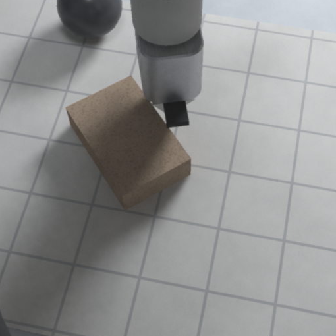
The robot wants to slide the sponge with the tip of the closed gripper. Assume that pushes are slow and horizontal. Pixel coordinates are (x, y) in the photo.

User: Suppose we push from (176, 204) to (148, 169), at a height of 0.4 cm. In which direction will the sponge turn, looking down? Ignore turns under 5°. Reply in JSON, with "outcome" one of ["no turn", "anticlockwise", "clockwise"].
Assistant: {"outcome": "no turn"}
